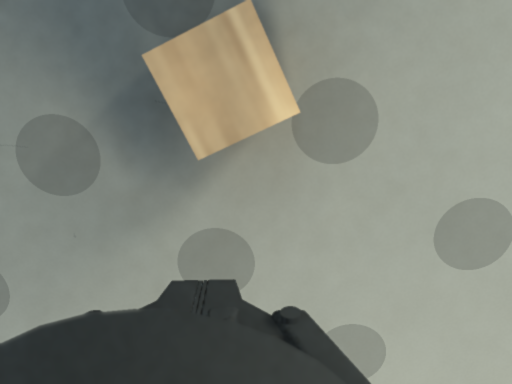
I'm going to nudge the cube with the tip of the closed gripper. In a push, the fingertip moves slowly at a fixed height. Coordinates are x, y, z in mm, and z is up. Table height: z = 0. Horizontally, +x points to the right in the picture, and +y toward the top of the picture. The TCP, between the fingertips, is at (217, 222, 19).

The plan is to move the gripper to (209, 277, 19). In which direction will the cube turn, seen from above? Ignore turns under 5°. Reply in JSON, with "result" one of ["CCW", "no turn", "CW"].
{"result": "CW"}

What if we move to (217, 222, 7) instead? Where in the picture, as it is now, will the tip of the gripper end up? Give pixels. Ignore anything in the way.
(209, 274)

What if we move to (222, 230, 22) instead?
(222, 277)
